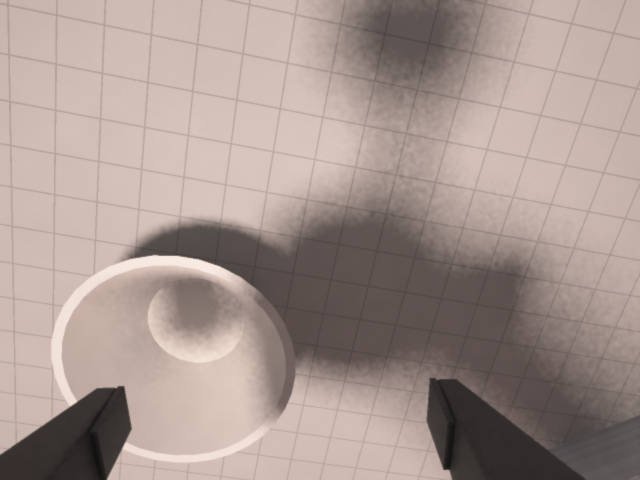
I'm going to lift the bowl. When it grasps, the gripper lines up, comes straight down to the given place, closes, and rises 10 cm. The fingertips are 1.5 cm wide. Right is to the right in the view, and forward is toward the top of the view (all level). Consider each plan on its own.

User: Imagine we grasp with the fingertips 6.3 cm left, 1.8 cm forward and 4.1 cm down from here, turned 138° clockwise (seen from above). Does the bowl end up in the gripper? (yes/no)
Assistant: no

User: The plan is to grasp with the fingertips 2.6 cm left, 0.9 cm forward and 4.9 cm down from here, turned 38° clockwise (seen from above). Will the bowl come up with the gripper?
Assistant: Yes
